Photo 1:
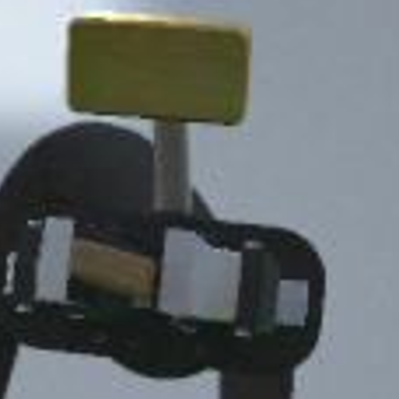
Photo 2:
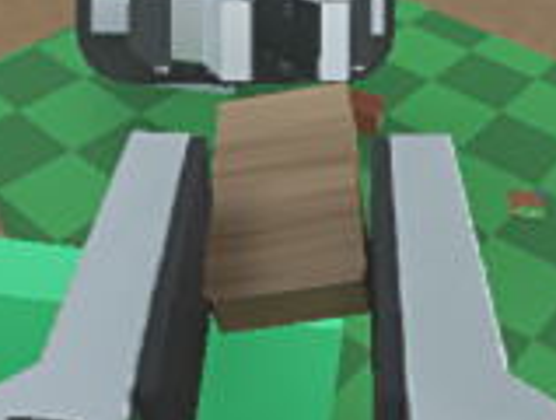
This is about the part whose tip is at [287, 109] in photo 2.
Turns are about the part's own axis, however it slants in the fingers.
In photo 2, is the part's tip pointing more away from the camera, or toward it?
away

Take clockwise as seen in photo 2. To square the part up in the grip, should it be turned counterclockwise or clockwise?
clockwise

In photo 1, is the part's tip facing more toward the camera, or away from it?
toward

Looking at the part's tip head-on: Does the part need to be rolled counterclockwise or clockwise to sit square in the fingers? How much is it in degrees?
10 degrees counterclockwise

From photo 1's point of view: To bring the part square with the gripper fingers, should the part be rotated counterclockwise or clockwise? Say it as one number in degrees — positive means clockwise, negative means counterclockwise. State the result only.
-10
